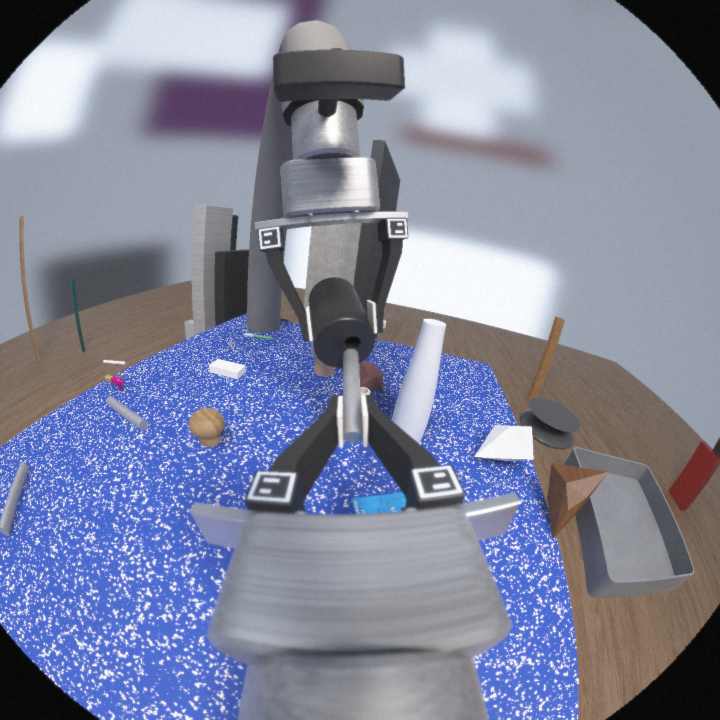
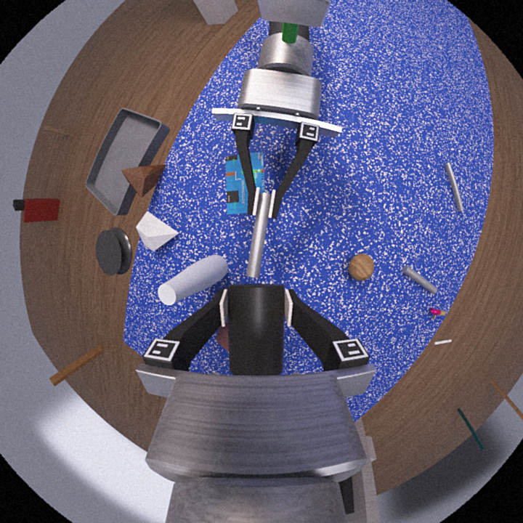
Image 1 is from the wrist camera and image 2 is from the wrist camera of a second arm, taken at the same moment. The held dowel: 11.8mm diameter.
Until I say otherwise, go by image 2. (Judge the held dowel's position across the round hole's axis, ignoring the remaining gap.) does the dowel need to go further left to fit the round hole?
yes
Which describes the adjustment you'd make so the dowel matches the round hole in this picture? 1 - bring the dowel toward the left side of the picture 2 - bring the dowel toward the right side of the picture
1
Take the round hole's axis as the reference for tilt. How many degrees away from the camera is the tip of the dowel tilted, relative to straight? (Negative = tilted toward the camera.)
2°
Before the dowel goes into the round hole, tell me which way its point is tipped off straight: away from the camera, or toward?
Away
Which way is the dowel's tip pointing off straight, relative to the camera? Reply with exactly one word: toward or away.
away
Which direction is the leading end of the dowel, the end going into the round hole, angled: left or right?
left
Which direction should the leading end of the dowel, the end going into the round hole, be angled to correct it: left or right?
right
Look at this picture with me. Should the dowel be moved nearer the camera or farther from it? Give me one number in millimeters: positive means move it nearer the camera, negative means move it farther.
+5.3 mm
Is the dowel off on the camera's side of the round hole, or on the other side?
the other side
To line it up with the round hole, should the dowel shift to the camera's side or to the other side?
the camera's side
